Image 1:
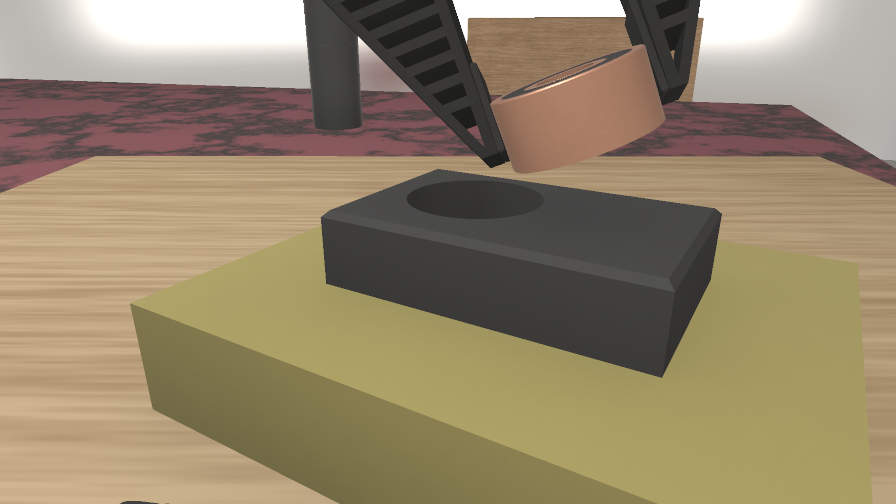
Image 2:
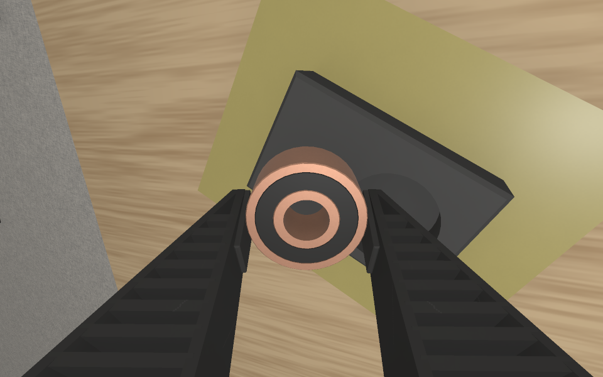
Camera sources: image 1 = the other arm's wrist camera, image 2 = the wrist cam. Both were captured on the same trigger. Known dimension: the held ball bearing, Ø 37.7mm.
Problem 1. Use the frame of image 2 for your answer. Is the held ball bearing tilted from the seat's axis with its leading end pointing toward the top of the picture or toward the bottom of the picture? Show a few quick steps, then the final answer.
Leading end at (306, 197)
10 mm back along its center line: (306, 209)
If it were straight, that would be at (295, 207)
The difference has a component of 1.5 px toward the bottom of the picture
At about 2.76 px/mm, that's 1.5 / 2.76 = 0.5 mm
Its back end leans asin(0.5 / 10) = 3° that way, so its leading end points toward the top of the picture
=> Up
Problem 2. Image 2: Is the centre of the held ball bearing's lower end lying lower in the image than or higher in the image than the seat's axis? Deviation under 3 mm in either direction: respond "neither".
Higher
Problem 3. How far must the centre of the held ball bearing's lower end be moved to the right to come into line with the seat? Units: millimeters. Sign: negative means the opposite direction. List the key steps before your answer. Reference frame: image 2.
Leading end at (306, 197), seat at (387, 219)
Gap along the axis ≈ 17.9 mm
Pushed straight in, it lands at (322, 182)
Its miss has a component of 68.1 px to the left
Scale that way ≈ 2.48 px/mm
Offset = 68.1 / 2.48 = 27.5 mm
=> 27.5
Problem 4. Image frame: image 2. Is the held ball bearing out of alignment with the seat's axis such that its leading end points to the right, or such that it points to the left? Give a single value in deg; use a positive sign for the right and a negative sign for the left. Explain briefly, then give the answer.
Leading end at (306, 197)
10 mm back along its center line: (306, 209)
If it were straight, that would be at (295, 207)
The difference has a component of 10.3 px to the right
At about 2.83 px/mm, that's 10.3 / 2.83 = 3.6 mm
Its back end leans asin(3.6 / 10) = 21° that way, so its leading end points to the left
=> -21
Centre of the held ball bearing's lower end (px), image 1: (586, 143)
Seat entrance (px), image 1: (475, 197)
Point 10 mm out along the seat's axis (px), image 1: (475, 162)
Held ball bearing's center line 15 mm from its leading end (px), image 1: (567, 84)
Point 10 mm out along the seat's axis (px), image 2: (384, 231)
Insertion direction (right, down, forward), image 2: [0.38, -0.32, 0.87]
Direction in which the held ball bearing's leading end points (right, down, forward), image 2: [0.02, -0.39, 0.92]
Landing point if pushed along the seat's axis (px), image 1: (580, 212)
